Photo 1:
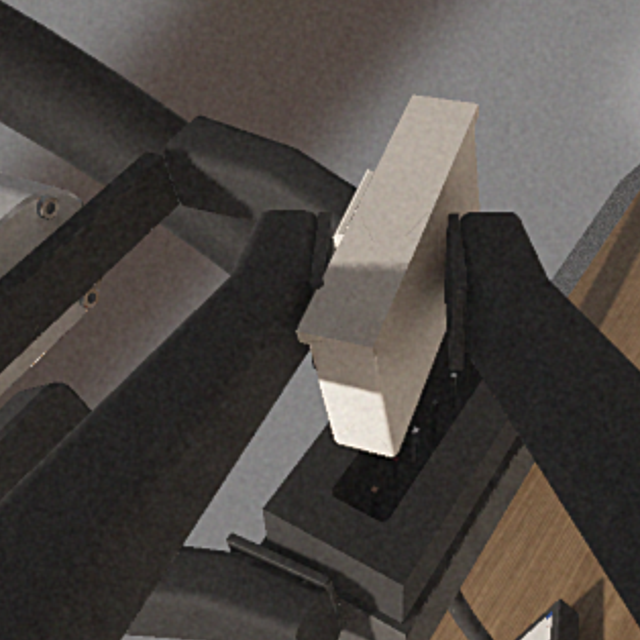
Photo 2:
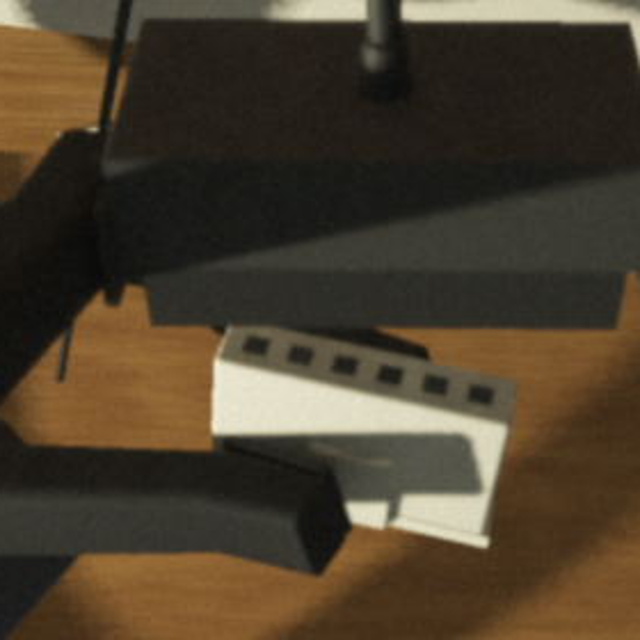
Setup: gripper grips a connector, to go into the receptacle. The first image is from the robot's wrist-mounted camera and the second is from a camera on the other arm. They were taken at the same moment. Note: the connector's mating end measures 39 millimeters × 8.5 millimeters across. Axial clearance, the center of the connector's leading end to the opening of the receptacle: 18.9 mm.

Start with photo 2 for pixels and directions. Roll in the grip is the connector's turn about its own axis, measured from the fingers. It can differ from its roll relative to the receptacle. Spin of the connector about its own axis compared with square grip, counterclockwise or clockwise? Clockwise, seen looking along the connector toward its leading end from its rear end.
clockwise
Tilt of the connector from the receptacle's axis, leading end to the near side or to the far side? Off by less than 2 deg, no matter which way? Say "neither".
far side
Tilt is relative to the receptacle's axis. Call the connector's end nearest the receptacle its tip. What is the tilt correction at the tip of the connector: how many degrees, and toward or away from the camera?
4° toward the camera
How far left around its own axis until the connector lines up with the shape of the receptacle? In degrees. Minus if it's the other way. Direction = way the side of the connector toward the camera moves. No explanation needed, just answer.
-11
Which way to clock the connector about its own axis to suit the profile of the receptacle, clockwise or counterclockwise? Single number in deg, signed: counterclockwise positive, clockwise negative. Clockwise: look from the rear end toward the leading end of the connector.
-11
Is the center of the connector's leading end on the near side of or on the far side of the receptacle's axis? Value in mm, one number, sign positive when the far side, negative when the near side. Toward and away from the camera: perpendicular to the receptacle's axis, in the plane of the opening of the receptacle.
-1.5
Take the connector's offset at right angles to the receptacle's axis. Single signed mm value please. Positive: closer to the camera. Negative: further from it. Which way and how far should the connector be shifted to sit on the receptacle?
-1.5
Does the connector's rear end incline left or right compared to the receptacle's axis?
left
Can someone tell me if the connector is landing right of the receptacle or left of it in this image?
It's landing left of it.
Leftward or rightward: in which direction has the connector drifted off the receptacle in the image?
Leftward
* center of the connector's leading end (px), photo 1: (413, 331)
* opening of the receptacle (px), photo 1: (425, 409)
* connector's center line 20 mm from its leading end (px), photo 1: (398, 232)
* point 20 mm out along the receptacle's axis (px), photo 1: (430, 321)
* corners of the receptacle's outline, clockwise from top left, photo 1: (460, 312), (512, 334), (385, 524), (328, 494)
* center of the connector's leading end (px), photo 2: (367, 369)
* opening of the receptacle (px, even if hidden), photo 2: (383, 258)
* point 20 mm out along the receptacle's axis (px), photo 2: (382, 366)
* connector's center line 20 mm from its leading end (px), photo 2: (353, 469)
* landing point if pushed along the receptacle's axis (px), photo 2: (367, 267)
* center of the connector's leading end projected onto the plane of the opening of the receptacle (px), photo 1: (410, 414)
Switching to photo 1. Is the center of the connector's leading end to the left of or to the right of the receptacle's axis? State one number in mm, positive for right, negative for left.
-2.3
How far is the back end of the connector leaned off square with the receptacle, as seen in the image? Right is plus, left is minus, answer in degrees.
-6°
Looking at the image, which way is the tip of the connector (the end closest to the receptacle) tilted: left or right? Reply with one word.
right
